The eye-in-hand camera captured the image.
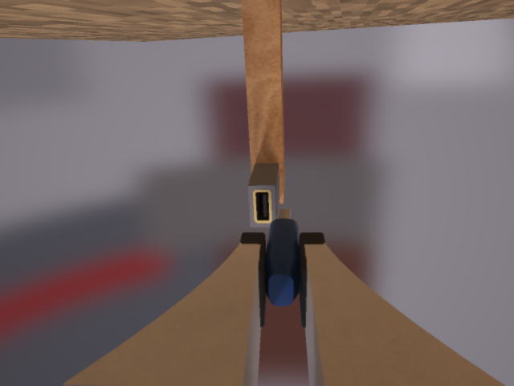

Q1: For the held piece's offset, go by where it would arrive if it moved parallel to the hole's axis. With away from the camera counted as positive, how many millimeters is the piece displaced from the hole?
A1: 4.0 mm
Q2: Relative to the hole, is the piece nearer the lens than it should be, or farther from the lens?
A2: Farther
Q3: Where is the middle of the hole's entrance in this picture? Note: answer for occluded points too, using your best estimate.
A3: (262, 206)
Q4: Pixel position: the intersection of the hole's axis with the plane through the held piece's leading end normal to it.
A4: (261, 210)
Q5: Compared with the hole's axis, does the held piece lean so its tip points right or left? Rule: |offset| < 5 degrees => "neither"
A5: neither
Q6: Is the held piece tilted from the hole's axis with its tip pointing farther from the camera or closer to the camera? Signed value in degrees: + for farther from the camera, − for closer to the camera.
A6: 1
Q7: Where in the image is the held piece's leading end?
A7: (285, 223)
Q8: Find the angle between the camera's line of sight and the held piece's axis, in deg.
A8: 26
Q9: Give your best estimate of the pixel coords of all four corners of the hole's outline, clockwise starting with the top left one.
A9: (255, 192), (268, 191), (269, 220), (256, 220)
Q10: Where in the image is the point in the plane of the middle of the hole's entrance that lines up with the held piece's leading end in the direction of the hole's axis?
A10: (285, 218)
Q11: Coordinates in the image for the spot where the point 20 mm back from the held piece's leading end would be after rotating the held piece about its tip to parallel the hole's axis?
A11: (283, 250)
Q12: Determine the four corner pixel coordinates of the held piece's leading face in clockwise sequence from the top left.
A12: (279, 208), (291, 209), (290, 236), (279, 236)
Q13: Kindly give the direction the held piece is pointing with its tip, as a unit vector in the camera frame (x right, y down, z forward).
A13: [0.10, -0.36, 0.93]
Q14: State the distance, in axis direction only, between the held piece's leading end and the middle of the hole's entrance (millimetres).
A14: 3.9
